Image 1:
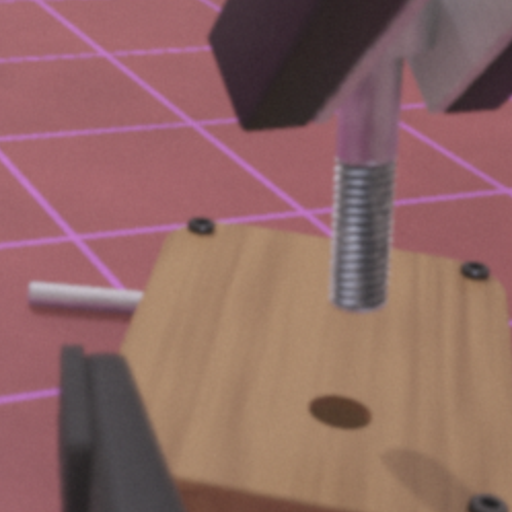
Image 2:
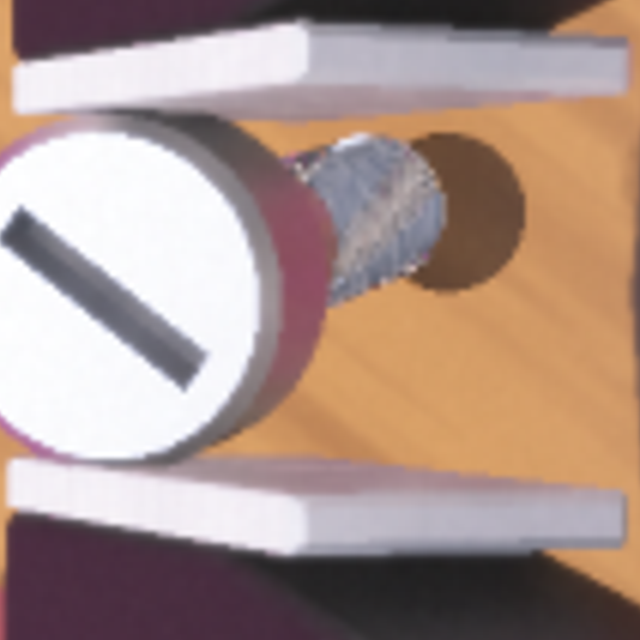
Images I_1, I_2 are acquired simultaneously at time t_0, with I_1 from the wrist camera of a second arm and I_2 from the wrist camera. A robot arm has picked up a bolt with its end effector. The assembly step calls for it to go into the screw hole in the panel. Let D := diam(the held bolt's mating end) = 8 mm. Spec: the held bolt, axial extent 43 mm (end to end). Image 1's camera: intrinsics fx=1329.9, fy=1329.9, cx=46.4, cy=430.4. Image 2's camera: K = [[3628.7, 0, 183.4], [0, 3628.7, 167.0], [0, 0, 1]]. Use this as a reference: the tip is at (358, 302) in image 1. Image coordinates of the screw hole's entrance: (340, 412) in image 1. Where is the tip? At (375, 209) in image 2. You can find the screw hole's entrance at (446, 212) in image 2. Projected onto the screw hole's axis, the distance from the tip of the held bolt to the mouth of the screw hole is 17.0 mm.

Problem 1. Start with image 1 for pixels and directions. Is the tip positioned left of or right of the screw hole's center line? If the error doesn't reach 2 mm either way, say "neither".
neither

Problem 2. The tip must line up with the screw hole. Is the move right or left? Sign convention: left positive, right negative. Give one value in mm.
-0.9

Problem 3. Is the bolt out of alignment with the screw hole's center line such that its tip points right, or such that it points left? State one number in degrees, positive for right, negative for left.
8

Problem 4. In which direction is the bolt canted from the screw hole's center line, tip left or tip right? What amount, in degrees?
Right, 8°

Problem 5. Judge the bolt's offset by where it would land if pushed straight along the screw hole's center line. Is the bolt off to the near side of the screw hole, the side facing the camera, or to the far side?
far

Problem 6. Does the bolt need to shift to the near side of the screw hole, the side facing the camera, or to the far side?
near

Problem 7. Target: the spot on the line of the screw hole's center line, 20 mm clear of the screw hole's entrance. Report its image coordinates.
(368, 287)

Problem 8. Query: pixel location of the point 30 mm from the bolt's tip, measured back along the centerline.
(370, 84)

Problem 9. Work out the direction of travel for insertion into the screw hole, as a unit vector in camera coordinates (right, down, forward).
[-0.07, 0.83, 0.55]

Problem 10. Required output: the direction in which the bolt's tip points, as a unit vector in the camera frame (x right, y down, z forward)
[0.07, 0.86, 0.51]

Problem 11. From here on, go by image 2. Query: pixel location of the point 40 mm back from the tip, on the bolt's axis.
(125, 289)

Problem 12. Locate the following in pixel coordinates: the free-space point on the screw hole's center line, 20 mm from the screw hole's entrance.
(389, 205)

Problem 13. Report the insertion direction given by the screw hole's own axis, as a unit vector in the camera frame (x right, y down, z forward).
[0.22, 0.03, 0.98]

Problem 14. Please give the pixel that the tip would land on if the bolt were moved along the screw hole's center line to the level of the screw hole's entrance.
(425, 214)

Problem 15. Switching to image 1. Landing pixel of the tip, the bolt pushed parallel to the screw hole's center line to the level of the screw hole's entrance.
(334, 407)
